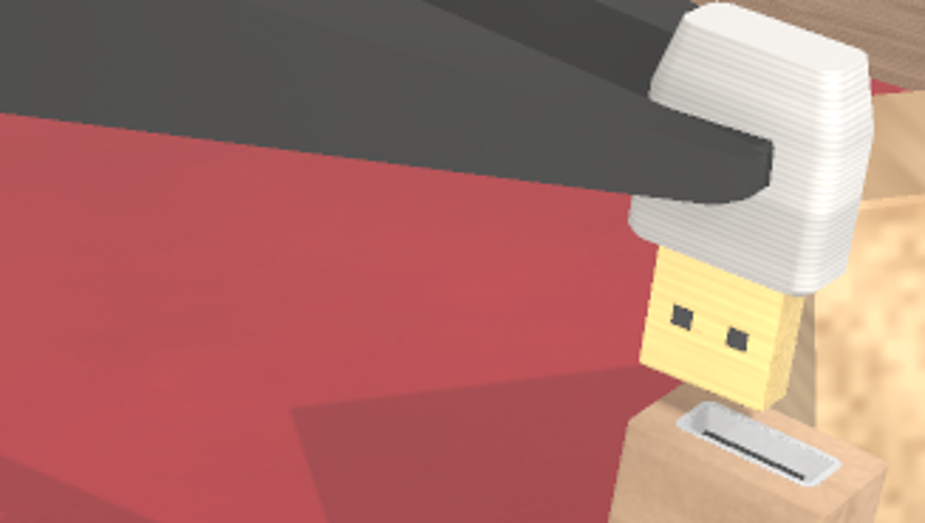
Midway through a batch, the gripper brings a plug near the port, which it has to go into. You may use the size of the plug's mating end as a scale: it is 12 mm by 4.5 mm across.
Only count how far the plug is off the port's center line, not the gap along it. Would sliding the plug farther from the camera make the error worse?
Yes

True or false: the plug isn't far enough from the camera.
False

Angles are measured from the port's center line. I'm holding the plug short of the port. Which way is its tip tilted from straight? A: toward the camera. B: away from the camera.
A

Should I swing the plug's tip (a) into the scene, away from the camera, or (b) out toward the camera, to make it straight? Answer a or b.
a

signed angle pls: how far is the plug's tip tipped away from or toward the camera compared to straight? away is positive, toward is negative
-2.3°

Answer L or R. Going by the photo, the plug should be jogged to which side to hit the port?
R

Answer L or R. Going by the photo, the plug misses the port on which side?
L
